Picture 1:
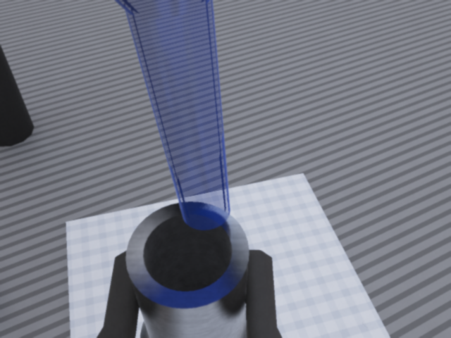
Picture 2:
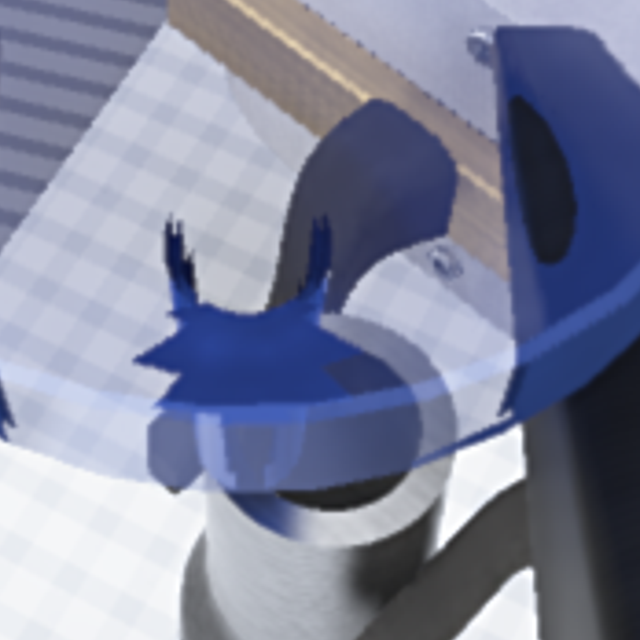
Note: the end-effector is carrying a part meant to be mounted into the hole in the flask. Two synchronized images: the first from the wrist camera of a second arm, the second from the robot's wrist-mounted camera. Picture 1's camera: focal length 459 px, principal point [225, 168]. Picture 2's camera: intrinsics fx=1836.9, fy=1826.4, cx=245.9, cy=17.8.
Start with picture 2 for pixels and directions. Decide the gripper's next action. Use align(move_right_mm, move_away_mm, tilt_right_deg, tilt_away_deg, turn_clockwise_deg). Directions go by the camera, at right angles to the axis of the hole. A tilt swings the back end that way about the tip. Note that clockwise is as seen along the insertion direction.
align(7.4, 3.2, 0, 8, 0)
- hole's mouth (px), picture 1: [187, 250]
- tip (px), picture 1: [206, 211]
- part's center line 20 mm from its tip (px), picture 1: [192, 133]
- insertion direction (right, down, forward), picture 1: [0.00, 0.66, 0.75]
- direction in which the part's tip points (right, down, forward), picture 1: [0.09, 0.73, 0.68]
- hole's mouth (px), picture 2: [330, 425]
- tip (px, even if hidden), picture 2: [249, 439]
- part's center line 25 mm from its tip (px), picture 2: [248, 339]
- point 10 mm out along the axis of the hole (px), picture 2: [334, 374]
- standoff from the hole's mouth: 3 mm
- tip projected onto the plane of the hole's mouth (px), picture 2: [249, 453]
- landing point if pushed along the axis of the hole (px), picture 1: [206, 219]
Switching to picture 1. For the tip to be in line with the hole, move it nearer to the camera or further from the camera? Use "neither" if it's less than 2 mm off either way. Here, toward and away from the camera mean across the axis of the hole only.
nearer
